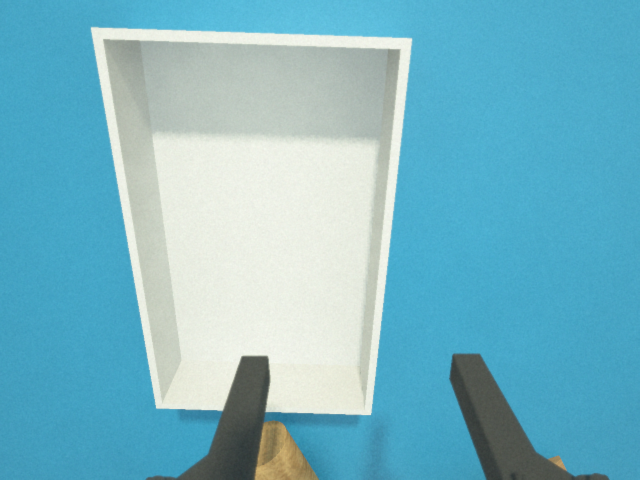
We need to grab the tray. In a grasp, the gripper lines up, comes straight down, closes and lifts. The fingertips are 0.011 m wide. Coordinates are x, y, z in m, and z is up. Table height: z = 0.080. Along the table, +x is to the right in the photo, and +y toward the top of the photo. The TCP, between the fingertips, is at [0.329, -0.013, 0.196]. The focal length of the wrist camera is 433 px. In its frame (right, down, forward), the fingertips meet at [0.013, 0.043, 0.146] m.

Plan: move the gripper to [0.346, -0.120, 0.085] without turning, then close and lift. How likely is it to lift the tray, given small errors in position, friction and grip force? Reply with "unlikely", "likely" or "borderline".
unlikely

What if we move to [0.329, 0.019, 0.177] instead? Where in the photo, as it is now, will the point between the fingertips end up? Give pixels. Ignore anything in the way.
[359, 257]

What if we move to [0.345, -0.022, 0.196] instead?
[403, 387]
